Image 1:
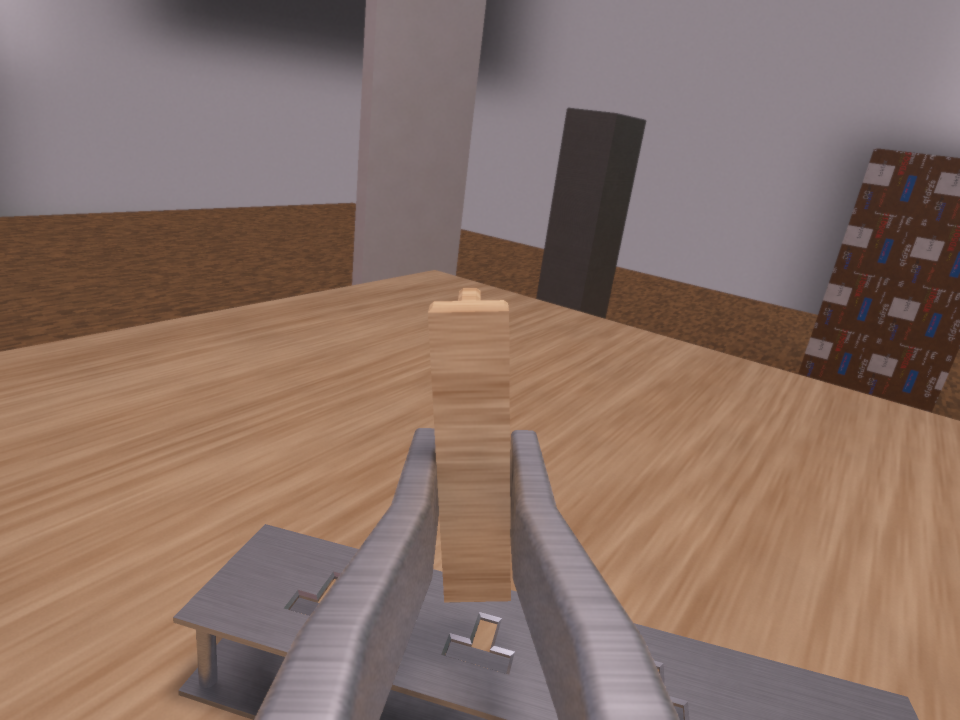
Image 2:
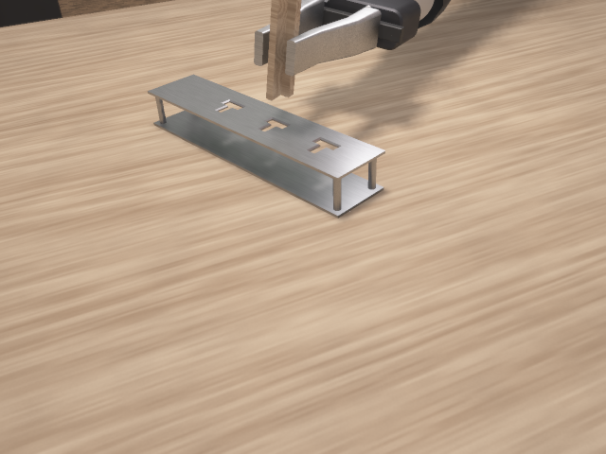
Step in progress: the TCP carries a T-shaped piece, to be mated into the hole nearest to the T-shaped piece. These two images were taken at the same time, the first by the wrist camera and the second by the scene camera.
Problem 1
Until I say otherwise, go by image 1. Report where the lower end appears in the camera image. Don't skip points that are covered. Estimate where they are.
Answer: (477, 581)
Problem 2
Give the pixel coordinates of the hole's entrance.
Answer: (483, 638)
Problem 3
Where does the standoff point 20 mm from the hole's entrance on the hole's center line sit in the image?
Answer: (492, 580)
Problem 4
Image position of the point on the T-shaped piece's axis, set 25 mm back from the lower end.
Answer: (475, 500)
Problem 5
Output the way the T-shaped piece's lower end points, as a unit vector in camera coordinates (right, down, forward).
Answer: [0.02, 0.93, 0.37]
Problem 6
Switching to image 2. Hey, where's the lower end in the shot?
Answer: (276, 96)
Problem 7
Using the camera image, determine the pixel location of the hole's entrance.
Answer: (271, 125)
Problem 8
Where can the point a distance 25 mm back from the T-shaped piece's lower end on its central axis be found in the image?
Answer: (278, 60)
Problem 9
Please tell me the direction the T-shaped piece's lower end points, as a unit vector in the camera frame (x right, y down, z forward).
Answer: [-0.09, 0.77, 0.63]
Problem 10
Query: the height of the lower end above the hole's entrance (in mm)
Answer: 21.1
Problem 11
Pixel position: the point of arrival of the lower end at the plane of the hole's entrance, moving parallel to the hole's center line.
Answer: (278, 125)
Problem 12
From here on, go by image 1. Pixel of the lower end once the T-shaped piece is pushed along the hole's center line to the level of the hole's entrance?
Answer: (468, 642)
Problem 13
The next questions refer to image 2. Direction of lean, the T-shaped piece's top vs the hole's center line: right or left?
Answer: Right
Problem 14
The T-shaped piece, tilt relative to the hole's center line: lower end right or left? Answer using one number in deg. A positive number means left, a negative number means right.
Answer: 6.9
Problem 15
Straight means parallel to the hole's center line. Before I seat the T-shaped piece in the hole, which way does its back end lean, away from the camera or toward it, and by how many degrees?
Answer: Toward the camera, by 4.7 degrees.
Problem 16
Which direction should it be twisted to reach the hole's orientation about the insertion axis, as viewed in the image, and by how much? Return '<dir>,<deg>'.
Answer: clockwise,13.8
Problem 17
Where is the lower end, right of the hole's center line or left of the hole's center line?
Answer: Right
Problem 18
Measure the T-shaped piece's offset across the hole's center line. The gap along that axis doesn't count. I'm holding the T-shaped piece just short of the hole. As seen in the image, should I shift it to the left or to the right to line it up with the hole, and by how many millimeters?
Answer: To the left, 4.4 mm
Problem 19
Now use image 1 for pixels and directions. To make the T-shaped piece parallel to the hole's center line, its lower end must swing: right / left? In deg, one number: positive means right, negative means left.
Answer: -8.3
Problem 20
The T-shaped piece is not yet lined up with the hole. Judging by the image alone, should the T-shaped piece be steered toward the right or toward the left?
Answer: Toward the right
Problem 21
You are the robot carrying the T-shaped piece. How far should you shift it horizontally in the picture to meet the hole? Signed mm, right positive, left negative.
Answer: +3.8 mm
